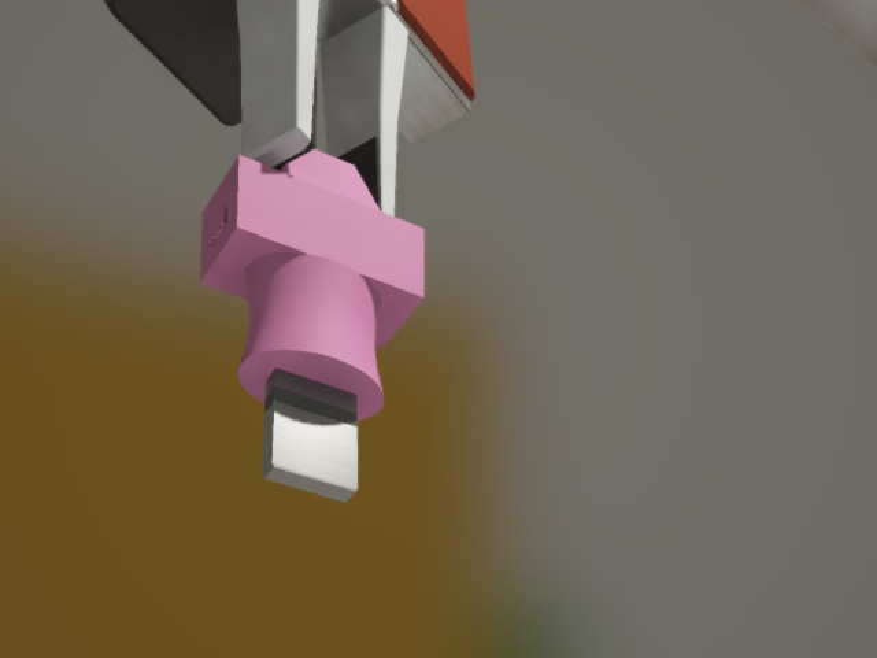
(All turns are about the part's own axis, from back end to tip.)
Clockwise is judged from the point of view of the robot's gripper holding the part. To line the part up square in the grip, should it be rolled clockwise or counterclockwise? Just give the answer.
Counterclockwise
